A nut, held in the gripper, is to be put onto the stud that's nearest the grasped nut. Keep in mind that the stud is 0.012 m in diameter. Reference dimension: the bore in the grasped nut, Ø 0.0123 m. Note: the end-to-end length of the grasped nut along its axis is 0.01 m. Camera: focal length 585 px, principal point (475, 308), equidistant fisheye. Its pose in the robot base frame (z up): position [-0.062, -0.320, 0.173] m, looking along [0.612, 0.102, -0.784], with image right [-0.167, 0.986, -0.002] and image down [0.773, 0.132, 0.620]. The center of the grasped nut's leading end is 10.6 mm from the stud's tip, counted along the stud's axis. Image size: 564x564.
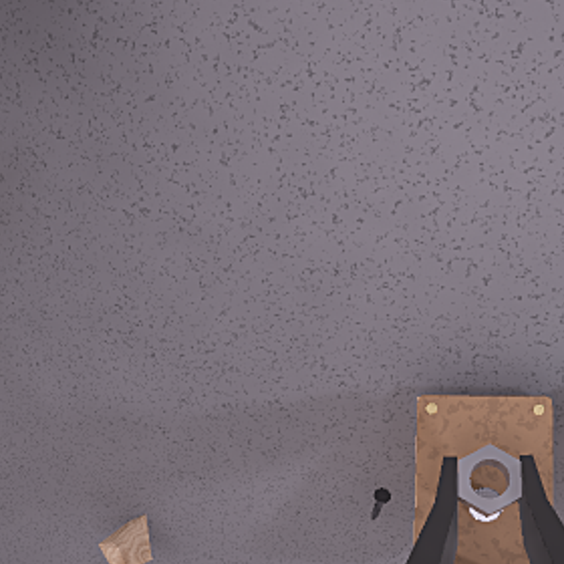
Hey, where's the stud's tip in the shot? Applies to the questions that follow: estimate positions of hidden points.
(485, 504)
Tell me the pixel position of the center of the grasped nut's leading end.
(487, 484)
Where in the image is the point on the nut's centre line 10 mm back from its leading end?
(489, 478)
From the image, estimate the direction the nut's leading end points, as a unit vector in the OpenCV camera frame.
[-0.05, 0.45, 0.89]
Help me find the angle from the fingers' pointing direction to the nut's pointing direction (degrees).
49
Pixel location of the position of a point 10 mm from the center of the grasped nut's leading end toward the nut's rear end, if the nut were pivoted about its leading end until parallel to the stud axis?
(488, 483)
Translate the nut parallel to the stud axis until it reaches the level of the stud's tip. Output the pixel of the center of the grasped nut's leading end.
(486, 484)
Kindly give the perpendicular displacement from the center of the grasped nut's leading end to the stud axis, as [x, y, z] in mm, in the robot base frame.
[3.9, 0.5, 5.8]
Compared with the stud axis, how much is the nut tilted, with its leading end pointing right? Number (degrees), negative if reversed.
-2
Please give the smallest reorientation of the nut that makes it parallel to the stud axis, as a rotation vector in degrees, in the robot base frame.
[0, 9, 2]
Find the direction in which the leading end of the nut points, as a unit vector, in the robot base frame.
[0.90, 0.10, -0.42]
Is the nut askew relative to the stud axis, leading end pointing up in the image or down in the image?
Down
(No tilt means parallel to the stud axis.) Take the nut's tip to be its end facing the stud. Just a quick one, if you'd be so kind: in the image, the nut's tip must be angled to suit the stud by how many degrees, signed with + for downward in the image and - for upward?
-9°
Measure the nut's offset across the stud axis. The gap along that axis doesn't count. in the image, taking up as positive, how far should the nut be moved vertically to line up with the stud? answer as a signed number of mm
-7 mm
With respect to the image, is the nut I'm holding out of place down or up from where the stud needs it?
up
